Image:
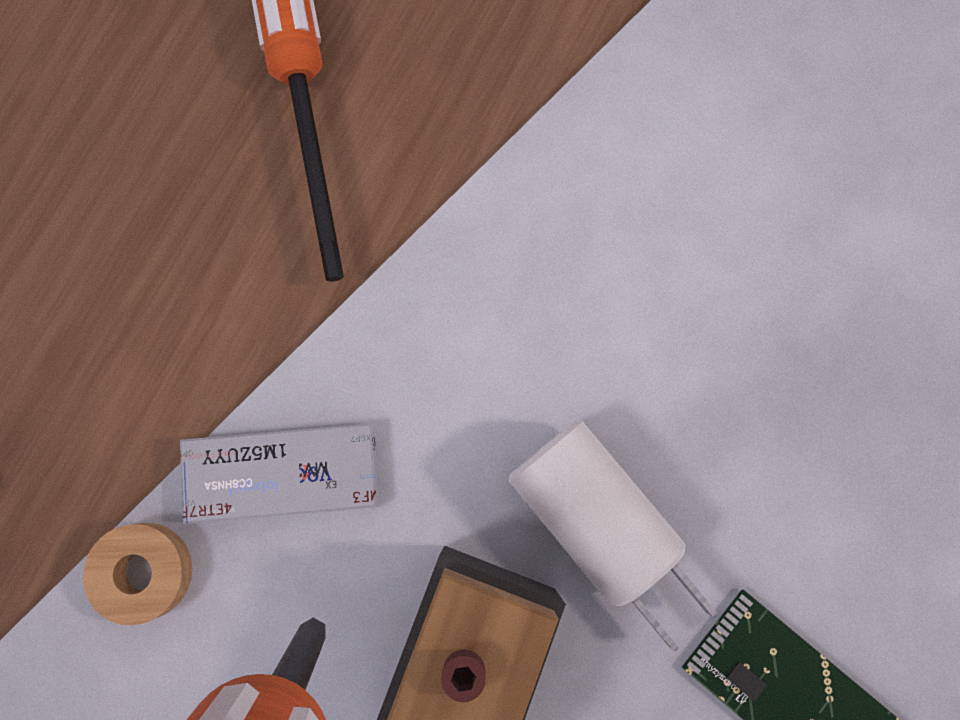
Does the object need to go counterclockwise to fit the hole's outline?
No

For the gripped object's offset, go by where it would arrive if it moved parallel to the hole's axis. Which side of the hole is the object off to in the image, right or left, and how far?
Left, 25.6 mm

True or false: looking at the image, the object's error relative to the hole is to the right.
False

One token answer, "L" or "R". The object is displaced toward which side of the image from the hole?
L

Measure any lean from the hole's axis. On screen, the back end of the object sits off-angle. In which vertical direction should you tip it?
Up

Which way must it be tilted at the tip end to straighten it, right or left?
right

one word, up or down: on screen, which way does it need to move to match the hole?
down

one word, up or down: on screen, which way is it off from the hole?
up
